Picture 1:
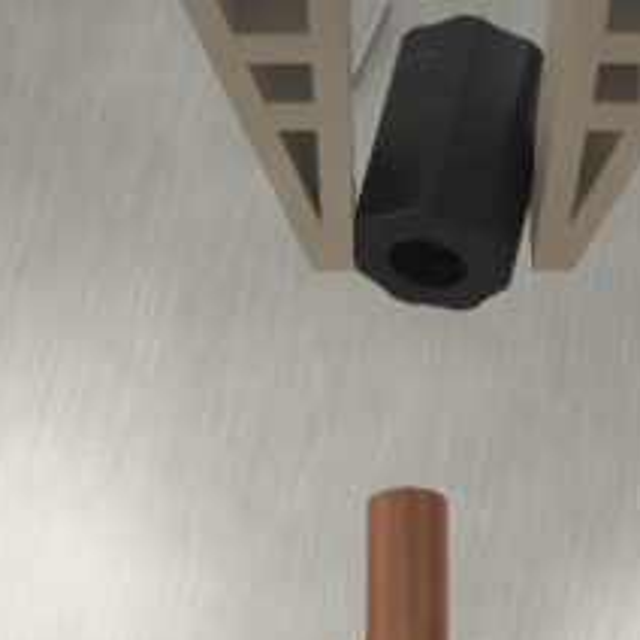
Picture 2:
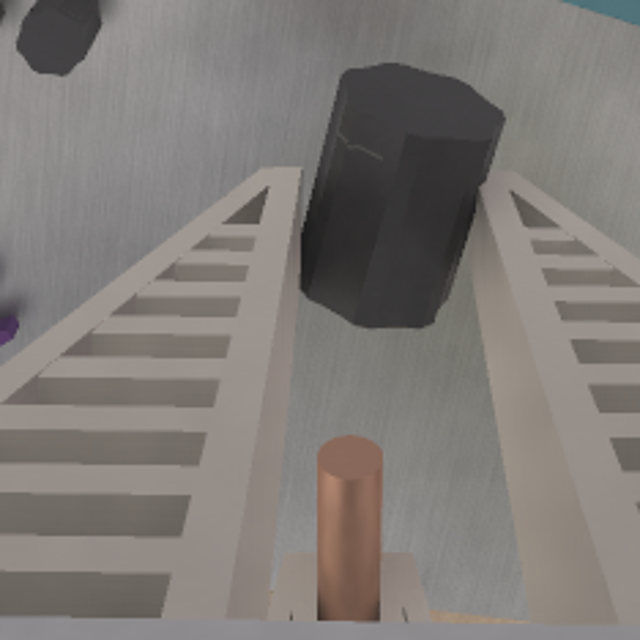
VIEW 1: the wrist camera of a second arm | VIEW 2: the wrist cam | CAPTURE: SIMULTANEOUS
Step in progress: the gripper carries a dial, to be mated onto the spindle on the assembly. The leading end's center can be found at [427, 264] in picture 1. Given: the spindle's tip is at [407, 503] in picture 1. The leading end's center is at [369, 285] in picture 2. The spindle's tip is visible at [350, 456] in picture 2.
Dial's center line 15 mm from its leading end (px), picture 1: [462, 122]
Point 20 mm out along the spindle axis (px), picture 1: [407, 294]
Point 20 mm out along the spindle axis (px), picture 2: [352, 296]
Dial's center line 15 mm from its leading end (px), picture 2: [409, 148]
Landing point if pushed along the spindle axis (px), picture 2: [366, 465]
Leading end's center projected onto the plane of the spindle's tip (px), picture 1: [427, 497]
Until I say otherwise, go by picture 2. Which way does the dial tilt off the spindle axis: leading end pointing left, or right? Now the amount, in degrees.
Left, 13 degrees
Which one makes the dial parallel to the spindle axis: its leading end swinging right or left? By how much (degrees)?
Right, 13 degrees
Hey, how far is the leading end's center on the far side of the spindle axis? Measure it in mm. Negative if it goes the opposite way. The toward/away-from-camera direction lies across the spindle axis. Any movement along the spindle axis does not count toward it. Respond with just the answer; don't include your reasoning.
-1.3
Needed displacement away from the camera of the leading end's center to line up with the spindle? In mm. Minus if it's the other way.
1.3
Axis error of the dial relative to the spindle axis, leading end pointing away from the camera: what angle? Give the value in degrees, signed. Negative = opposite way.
-1
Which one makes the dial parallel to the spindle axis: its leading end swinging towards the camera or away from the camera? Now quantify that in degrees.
Away, 1 degree
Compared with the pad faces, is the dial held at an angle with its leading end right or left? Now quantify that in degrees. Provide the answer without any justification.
Left, 13 degrees
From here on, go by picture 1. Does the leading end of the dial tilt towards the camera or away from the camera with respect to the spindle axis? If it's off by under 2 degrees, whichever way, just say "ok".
ok
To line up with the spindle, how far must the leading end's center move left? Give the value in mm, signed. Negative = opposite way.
1.7
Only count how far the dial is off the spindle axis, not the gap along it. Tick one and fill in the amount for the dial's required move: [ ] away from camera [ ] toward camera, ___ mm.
Away from camera, 1.3 mm
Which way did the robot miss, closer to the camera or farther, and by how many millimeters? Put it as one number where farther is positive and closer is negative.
-1.3 mm
